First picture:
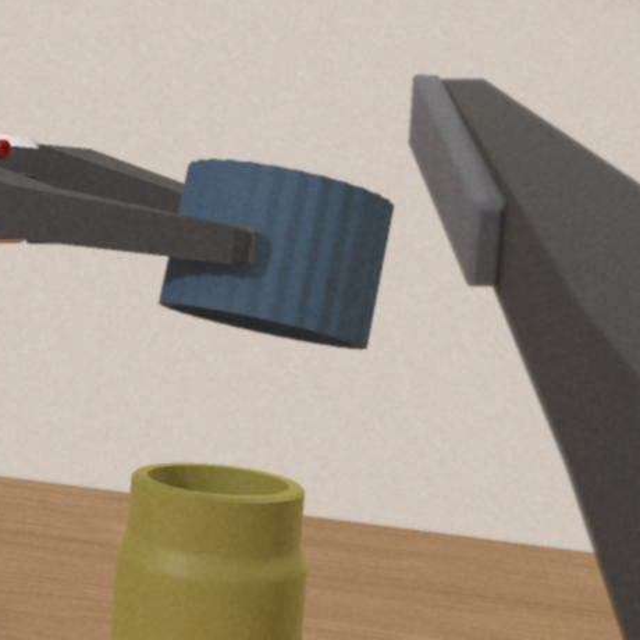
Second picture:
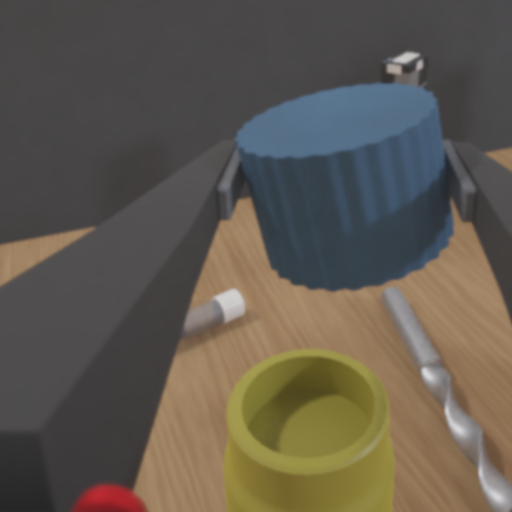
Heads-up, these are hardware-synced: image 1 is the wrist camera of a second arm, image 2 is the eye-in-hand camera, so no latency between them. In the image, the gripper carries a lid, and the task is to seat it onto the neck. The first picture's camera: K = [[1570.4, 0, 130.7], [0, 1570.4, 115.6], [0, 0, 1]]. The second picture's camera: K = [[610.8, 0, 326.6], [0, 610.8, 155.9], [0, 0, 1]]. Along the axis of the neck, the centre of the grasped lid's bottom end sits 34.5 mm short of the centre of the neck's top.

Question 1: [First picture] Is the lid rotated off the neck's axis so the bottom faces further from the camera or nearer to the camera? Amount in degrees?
9° nearer
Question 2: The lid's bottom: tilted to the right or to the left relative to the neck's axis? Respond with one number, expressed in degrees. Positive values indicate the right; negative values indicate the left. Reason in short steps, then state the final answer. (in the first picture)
Bottom at (262, 326)
20 mm back along its center line: (281, 229)
If it were straight, that would be at (269, 226)
The difference has a component of 12.3 px to the right
At about 4.98 px/mm, that's 12.3 / 4.98 = 2.5 mm
Its back end leans asin(2.5 / 20) = 7° that way, so its bottom points to the left
=> -7
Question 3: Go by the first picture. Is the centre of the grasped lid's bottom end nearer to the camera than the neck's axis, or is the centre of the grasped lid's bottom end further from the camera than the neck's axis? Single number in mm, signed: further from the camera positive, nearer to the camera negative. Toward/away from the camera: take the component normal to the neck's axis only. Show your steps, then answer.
The first picture: bottom at (262, 326), neck at (218, 479)
The second picture: bottom at (359, 235), neck at (308, 401)
Let g be the gap along the axis, d the offset away from the first picture's camera, and s the offset to the right in the first picture
s ≈ 6.5 mm
In the first picture it looks 30.6 mm out along the axis: 0.98 g + 0.19 d = 30.6
In the second picture it looks 12.0 mm across the axis (right is positive): -0.87 d - 0.5 s = 12.0
Solving: g = 34.6 mm, d = -17.5 mm
=> -17.5
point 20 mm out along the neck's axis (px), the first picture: (225, 384)
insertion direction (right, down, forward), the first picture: [-0.08, 1.00, -0.03]
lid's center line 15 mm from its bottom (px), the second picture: (346, 176)
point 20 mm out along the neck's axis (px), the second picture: (307, 330)
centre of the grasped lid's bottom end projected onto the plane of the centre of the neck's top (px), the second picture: (356, 356)
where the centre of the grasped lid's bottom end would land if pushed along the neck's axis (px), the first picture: (248, 499)
